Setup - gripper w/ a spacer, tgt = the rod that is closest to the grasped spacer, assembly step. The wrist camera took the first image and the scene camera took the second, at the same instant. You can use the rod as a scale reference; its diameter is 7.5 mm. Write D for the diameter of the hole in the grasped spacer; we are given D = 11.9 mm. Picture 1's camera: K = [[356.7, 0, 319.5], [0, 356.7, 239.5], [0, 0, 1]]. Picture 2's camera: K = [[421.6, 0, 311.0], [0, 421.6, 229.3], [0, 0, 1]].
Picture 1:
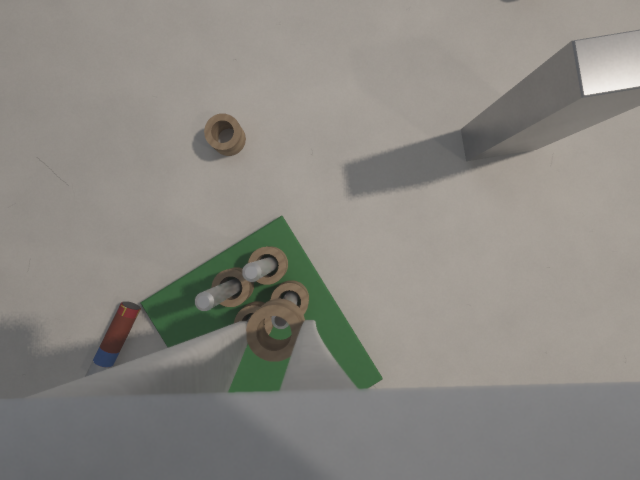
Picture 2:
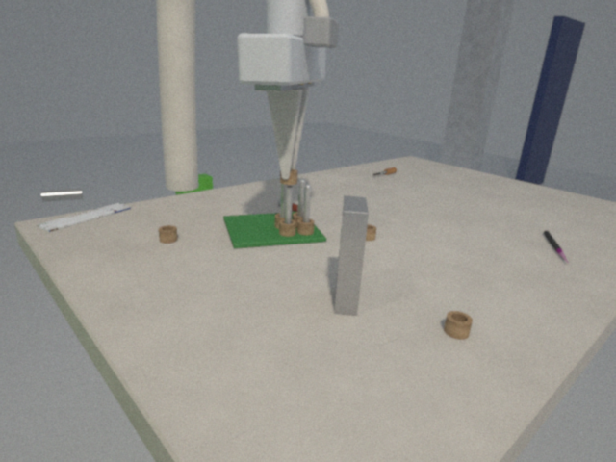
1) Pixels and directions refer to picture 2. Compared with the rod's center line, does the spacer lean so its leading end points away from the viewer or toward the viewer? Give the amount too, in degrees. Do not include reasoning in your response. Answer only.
Toward, 3 degrees
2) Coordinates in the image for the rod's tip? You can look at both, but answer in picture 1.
[280, 320]
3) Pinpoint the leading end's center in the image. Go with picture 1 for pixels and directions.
[279, 323]
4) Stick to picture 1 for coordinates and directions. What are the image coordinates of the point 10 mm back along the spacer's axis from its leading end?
[275, 330]
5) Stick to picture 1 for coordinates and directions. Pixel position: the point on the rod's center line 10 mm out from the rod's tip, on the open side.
[277, 326]
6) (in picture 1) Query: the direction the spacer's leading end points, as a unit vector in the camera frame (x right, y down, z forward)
[0.04, 0.00, 1.00]
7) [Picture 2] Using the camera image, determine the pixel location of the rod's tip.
[289, 185]
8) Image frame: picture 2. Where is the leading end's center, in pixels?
[288, 182]
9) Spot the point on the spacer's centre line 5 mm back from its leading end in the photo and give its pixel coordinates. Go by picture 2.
[288, 178]
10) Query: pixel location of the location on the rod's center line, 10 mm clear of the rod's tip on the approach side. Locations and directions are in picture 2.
[289, 176]
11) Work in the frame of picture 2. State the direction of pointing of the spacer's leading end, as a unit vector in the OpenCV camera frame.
[-0.06, 0.94, 0.32]
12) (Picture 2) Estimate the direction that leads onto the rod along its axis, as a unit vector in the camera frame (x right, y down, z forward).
[-0.05, 0.93, 0.37]
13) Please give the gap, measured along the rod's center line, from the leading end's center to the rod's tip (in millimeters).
3.1 mm
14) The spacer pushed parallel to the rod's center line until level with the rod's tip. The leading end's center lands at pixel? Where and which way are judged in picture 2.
[288, 185]
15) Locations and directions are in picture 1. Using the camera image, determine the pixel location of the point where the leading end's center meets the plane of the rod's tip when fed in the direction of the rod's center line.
[280, 322]
